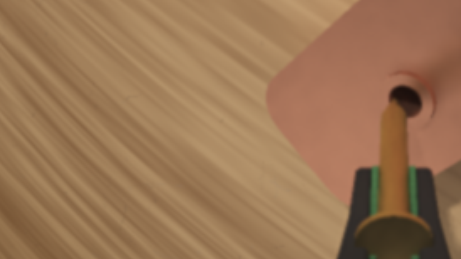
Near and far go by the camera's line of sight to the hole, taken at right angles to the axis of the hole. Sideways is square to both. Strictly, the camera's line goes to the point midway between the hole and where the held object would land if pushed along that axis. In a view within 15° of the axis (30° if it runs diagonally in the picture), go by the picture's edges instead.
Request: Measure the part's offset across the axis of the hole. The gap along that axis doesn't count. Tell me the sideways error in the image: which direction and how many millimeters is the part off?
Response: Left, 2.0 mm
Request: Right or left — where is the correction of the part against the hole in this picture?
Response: Right
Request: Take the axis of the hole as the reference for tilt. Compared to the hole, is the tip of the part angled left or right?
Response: Left.
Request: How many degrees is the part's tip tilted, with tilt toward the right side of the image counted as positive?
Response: -20°
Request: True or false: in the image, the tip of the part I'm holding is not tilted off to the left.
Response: False
